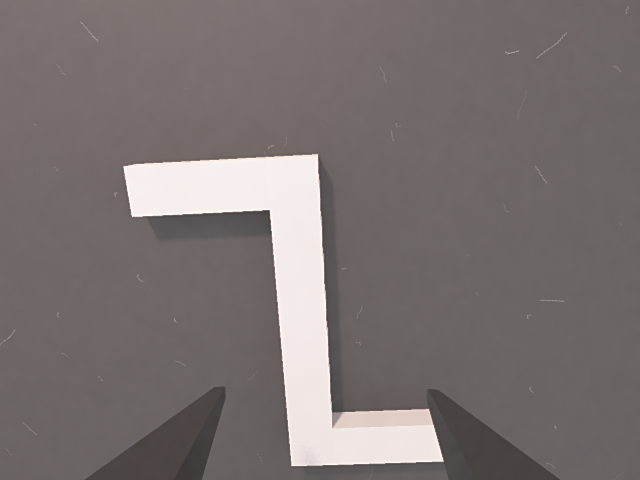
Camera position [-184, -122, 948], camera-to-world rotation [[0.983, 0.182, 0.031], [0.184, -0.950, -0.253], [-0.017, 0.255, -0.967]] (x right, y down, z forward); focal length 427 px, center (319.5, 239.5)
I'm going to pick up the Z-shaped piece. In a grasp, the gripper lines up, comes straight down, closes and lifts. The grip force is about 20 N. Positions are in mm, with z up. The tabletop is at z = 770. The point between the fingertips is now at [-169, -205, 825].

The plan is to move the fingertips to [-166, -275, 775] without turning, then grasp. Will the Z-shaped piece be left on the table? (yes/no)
yes

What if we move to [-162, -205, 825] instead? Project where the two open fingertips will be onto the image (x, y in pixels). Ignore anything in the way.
[245, 395] and [445, 397]
